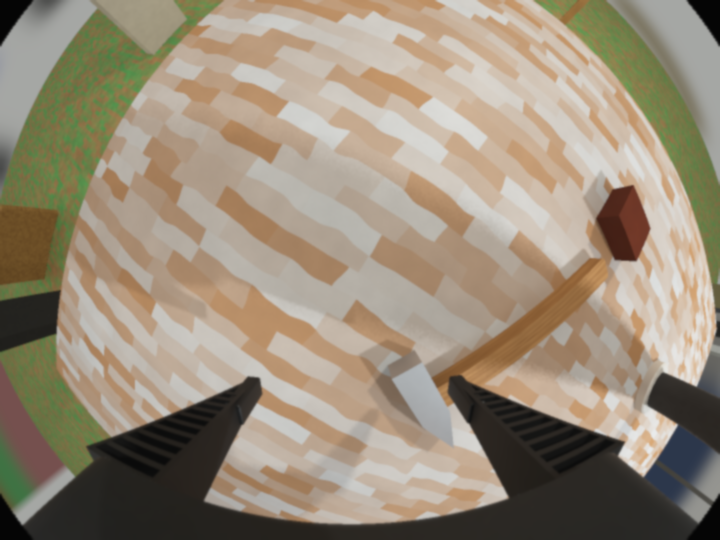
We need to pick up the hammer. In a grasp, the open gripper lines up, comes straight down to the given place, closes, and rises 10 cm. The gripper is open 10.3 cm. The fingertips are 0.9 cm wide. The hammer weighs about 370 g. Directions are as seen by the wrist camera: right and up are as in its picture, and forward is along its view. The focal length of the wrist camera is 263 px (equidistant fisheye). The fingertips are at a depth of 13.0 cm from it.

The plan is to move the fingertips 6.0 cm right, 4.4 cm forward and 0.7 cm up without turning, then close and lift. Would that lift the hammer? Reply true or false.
false

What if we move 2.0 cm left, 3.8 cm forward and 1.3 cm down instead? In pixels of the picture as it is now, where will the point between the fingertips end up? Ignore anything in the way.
[327, 382]

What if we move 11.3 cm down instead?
[356, 516]
